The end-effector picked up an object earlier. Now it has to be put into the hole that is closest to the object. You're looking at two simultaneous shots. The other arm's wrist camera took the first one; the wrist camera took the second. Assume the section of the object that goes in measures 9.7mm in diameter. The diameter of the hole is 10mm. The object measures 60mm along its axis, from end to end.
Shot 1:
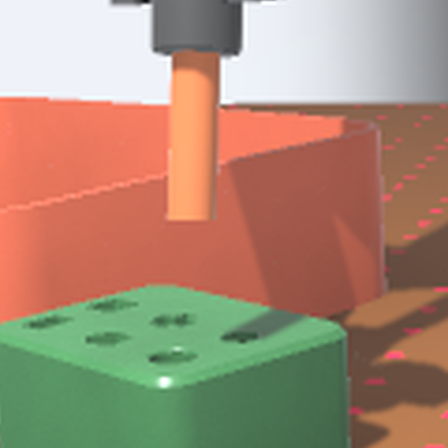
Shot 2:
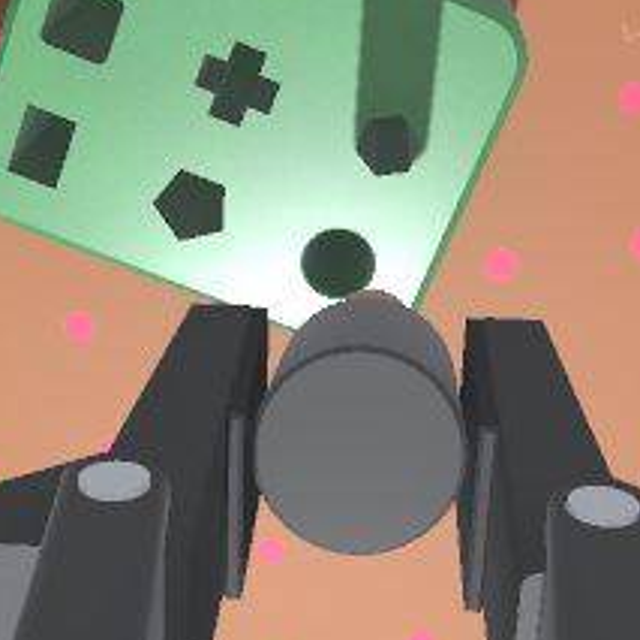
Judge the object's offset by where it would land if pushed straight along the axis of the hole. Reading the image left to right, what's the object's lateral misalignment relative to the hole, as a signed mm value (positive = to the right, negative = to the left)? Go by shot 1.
+5.5 mm

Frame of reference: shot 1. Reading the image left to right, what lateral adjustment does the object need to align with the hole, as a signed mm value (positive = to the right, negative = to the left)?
-5.5 mm

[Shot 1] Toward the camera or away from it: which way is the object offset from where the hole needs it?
Toward

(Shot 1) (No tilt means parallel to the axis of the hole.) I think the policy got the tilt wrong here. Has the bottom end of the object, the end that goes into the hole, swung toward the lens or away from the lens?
toward

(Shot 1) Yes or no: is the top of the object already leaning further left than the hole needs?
no
